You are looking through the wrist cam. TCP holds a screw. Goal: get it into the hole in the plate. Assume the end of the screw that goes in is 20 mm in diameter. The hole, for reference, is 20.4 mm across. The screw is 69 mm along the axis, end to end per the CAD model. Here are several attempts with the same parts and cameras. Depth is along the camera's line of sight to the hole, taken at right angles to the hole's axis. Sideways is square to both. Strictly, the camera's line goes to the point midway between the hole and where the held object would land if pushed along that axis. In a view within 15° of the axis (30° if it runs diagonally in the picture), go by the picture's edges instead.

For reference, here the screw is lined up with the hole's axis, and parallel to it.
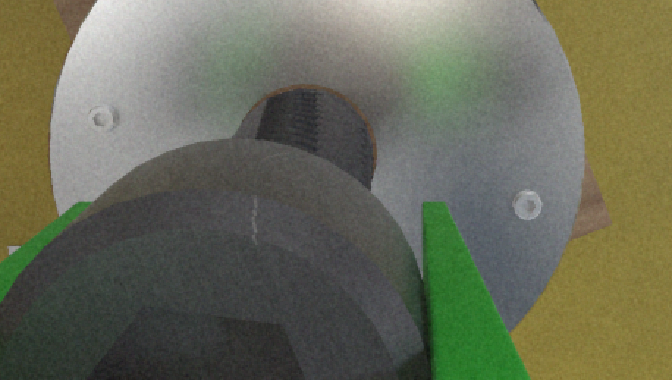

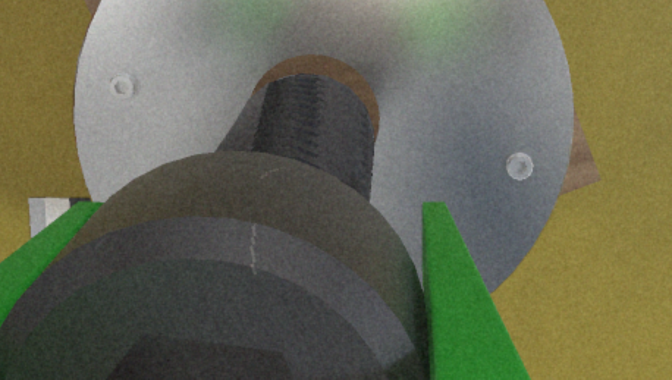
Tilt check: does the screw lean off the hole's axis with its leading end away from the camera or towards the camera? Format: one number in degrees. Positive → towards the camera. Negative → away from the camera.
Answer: 0
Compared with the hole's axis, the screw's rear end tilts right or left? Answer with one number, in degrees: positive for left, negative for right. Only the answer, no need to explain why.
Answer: 0

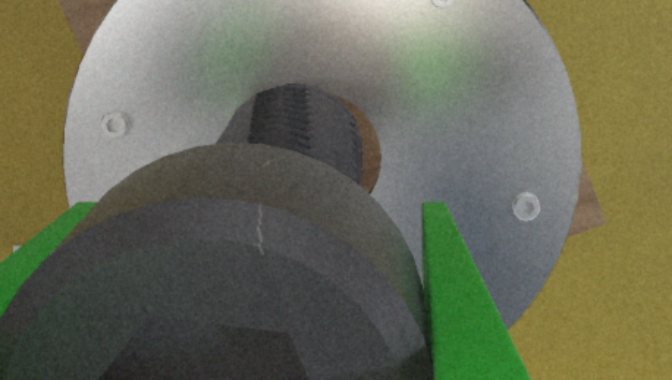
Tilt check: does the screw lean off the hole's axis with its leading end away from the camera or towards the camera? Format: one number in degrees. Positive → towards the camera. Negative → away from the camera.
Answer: 0
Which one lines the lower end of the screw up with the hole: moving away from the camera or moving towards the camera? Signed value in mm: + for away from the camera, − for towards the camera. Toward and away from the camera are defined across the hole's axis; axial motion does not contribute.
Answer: +1.7
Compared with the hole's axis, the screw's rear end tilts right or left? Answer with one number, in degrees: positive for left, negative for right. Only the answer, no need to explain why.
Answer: -1
